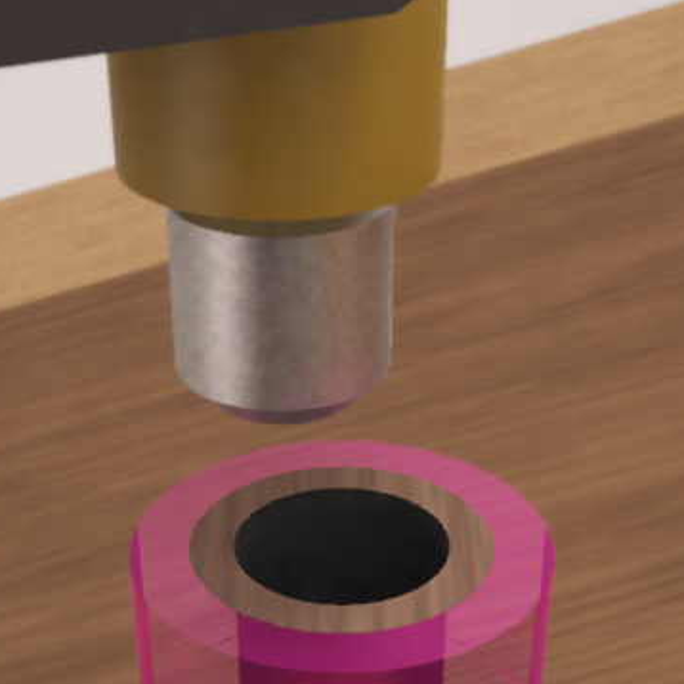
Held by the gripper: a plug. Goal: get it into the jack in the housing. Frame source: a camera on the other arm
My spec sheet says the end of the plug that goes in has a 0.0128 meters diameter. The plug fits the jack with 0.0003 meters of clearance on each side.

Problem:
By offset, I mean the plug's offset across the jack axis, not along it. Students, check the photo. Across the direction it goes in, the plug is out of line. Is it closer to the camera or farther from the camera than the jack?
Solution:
Farther
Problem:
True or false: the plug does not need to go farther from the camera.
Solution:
True
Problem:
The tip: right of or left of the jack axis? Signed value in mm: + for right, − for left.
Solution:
-3.4
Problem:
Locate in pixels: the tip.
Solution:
[283, 389]
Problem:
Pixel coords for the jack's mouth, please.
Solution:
[341, 543]
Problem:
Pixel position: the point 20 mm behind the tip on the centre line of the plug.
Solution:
[276, 48]
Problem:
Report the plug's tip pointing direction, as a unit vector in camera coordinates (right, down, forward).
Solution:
[0.00, 0.83, 0.56]
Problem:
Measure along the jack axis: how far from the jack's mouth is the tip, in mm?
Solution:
8.7 mm
